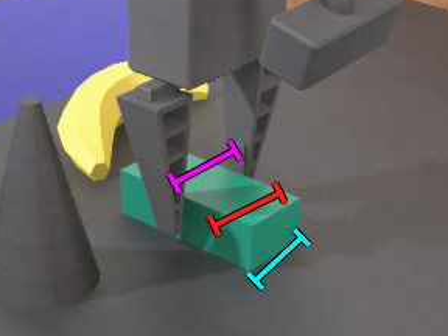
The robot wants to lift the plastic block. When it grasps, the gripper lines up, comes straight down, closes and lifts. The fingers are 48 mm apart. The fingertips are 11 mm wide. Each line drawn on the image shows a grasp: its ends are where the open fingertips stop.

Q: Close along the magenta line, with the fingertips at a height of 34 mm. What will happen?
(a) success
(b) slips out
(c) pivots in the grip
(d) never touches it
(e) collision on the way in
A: d
